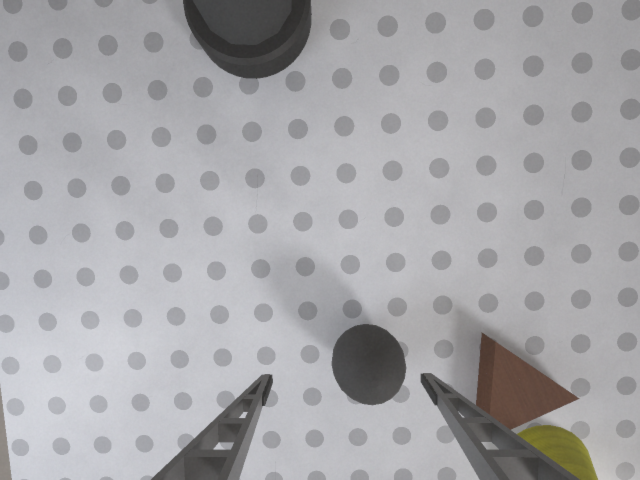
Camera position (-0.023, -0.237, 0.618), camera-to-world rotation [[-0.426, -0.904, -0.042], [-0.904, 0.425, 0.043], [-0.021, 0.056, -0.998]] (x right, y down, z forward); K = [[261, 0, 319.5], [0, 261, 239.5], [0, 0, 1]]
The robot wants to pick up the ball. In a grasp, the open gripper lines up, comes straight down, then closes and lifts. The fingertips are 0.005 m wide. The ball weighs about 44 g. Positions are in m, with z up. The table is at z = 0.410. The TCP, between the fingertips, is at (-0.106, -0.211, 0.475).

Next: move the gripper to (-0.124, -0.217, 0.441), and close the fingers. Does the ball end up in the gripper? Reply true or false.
true

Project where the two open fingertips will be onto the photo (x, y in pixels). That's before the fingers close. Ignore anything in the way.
(302, 368) and (422, 368)
